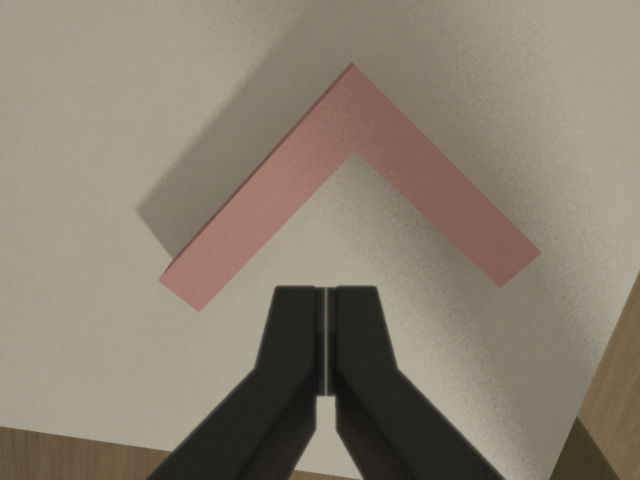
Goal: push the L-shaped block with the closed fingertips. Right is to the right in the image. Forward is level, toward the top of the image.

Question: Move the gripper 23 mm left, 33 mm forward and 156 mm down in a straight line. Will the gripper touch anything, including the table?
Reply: Yes.
